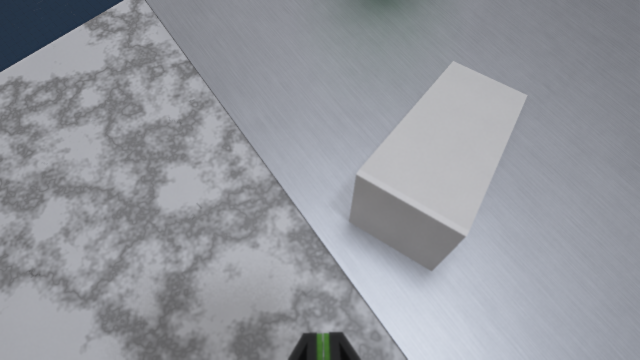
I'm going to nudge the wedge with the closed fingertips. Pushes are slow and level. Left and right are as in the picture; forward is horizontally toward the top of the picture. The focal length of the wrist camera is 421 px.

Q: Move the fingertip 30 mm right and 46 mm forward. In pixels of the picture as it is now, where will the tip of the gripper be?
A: [416, 192]

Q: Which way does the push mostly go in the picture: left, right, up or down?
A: up

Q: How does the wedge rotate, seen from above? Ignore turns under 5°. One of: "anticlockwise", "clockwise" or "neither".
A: neither

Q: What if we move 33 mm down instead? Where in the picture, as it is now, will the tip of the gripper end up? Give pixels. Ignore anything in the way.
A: [323, 353]

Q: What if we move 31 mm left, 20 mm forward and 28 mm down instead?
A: [236, 292]
